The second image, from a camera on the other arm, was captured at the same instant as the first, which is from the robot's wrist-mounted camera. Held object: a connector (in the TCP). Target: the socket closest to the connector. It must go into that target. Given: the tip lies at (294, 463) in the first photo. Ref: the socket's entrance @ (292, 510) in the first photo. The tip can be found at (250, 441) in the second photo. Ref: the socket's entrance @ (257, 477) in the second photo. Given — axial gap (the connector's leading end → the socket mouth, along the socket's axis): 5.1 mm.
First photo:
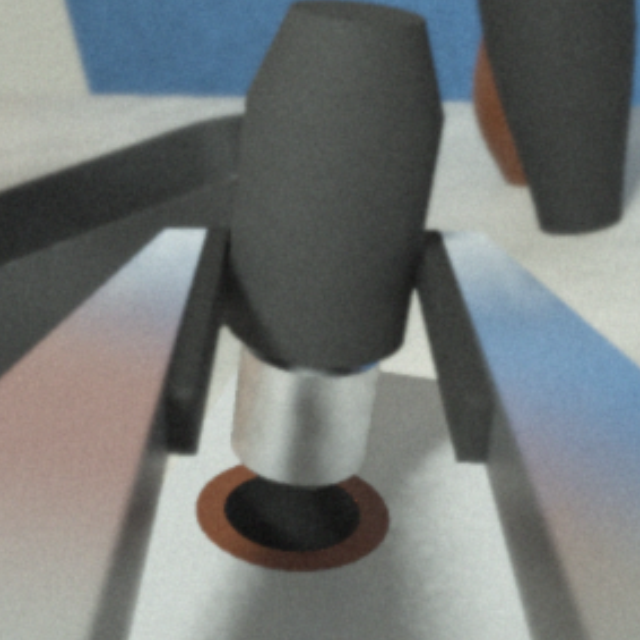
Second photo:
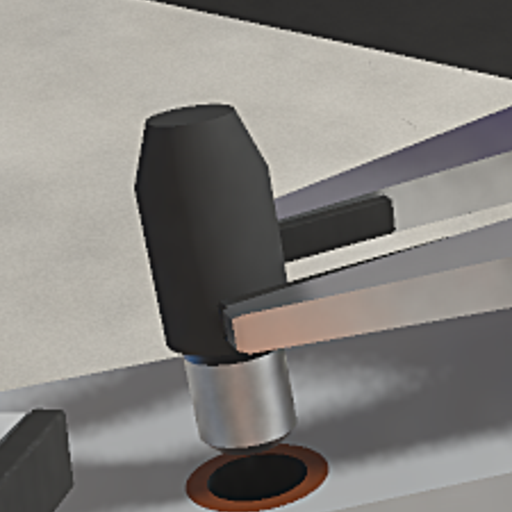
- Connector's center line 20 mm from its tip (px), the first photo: (323, 258)
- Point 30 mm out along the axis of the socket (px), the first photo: (312, 198)
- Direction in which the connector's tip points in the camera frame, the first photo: [-0.09, 0.89, 0.45]
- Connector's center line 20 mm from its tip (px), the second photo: (221, 284)
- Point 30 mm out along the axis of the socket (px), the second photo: (216, 246)
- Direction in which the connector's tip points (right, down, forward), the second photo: [0.12, 0.87, 0.47]
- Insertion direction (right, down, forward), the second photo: [0.10, 0.85, 0.52]
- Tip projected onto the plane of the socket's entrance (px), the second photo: (257, 477)
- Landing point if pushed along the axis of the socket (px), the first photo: (291, 510)
